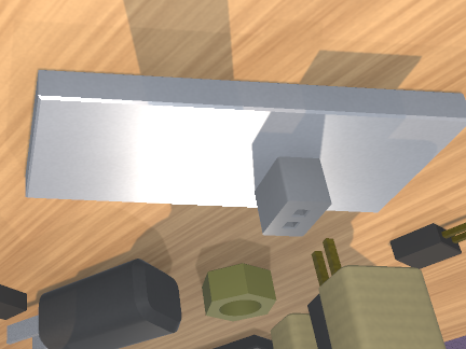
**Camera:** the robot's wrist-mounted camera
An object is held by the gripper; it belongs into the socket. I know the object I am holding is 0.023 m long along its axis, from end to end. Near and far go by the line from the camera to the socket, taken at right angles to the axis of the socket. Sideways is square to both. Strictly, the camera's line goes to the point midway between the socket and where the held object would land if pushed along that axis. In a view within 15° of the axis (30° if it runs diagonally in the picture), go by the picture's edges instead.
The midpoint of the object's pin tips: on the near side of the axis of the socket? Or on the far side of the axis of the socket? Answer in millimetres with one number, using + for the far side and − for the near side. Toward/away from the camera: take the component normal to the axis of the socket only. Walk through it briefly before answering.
Tip at (322, 246), socket at (295, 219)
Gap along the axis ≈ 9.1 mm
Pushed straight in, it lands at (312, 207)
Its miss has a component of 8.0 px to the near side
Scale that way ≈ 2.26 px/mm
Offset = 8.0 / 2.26 = 3.5 mm
Answer: -3.5

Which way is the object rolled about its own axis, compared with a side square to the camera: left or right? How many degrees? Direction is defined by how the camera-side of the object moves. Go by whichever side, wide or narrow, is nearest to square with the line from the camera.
Right, 31 deg

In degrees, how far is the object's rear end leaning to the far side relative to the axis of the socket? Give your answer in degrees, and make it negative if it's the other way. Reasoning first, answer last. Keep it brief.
Tip at (322, 246)
10 mm back along its center line: (334, 291)
If it were straight, that would be at (333, 292)
The difference has a component of 0.6 px to the near side
At about 1.97 px/mm, that's 0.6 / 1.97 = 0.3 mm
Its rear end leans asin(0.3 / 10) = 2° that way, so its tip points to the far side
Answer: -2

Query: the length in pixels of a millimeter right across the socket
5.0

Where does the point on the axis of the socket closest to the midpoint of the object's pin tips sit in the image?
(304, 257)
